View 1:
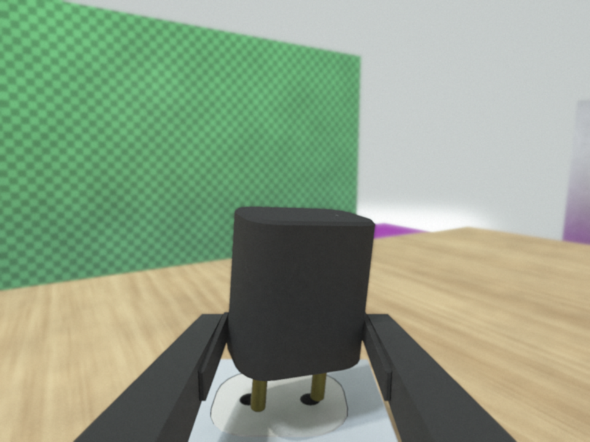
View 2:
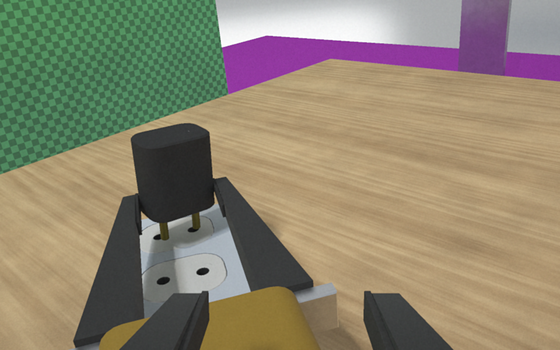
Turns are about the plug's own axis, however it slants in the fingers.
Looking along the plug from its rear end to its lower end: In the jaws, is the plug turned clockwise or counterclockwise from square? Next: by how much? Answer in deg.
counterclockwise, 21.9°
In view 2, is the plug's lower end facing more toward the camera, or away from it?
away
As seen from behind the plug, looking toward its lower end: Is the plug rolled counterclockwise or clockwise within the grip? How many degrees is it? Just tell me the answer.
counterclockwise, 21.9°
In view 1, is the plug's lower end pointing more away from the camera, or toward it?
away
